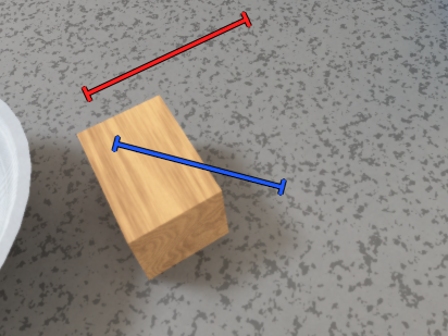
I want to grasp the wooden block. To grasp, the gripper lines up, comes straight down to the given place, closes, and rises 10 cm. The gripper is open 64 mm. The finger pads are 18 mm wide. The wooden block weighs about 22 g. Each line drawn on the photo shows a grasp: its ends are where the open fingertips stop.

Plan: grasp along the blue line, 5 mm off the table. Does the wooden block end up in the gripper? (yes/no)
no
